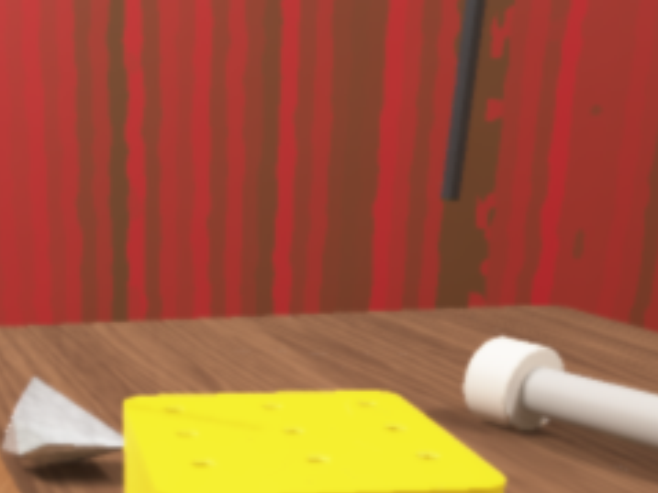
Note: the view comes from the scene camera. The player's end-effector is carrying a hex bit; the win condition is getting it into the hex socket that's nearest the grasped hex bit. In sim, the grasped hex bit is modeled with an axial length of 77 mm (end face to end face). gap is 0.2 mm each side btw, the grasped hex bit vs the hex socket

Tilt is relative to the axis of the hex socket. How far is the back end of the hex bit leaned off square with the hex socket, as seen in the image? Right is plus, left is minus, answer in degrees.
3°

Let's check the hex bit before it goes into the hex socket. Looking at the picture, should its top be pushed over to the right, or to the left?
Left

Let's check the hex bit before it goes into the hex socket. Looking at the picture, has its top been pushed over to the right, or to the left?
Right
